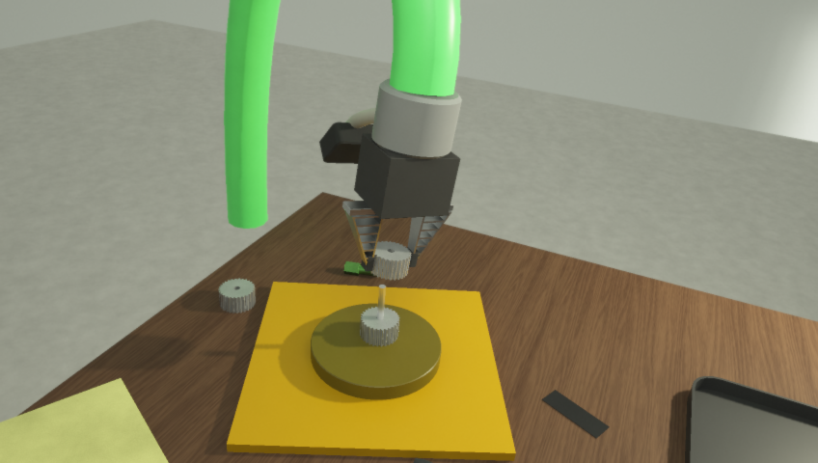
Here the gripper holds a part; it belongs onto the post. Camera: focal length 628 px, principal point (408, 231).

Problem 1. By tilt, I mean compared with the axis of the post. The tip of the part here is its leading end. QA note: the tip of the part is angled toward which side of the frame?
Left
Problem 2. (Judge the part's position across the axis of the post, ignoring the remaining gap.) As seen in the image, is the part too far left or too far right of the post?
Too far right
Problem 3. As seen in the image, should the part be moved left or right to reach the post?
Left
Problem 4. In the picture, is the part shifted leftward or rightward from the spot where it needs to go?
It's shifted rightward.
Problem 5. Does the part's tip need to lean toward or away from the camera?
It needs to lean away from the camera.
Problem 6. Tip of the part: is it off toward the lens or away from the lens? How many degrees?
Toward the lens, 2.9°
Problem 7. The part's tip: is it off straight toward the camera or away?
Toward, by 2.9°.
